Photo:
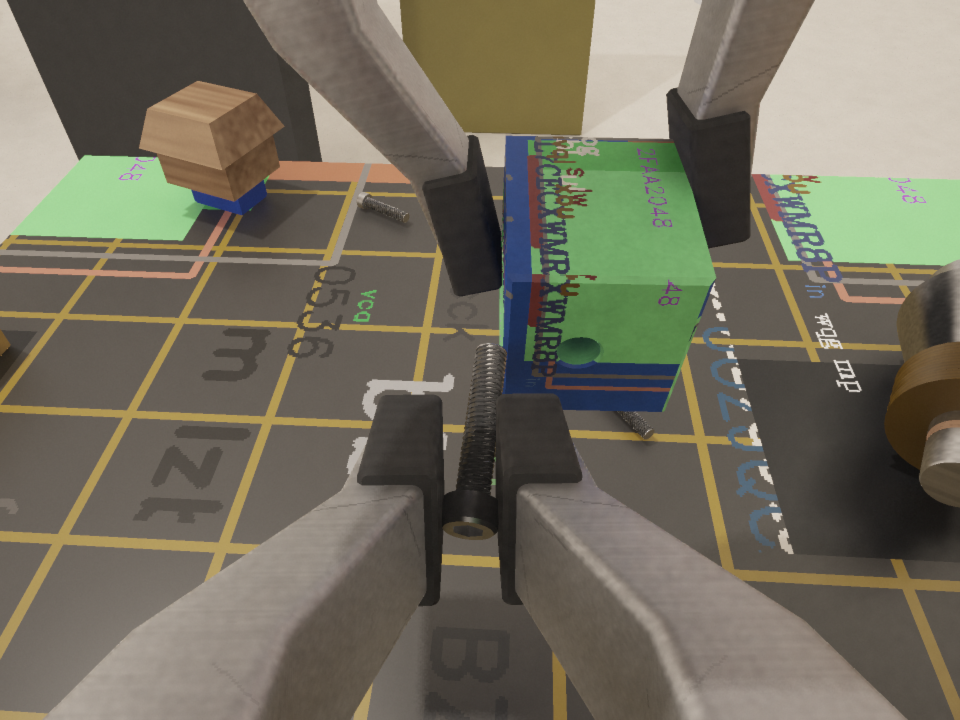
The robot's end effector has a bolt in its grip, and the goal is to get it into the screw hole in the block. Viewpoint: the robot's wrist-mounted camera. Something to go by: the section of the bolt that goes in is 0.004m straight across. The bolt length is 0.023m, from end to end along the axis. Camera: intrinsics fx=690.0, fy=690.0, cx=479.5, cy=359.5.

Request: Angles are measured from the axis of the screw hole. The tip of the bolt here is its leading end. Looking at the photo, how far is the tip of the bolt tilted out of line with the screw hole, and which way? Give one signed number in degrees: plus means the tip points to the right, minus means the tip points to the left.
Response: 6°
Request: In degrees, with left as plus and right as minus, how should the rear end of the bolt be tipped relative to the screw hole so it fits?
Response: -6°
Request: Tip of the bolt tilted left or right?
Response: Right
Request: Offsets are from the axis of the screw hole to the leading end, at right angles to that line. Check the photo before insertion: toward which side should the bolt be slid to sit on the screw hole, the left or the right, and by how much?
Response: The right, 10.7 mm
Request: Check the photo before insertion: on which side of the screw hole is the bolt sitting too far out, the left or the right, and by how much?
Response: The left, 10.7 mm
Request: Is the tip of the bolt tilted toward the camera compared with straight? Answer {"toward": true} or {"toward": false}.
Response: {"toward": true}
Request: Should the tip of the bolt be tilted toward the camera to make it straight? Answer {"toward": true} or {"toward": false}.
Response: {"toward": false}
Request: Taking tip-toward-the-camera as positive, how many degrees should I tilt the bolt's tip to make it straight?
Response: -5 degrees
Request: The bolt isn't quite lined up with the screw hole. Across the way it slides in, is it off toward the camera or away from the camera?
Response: toward
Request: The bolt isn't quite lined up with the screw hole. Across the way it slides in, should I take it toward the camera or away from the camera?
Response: away
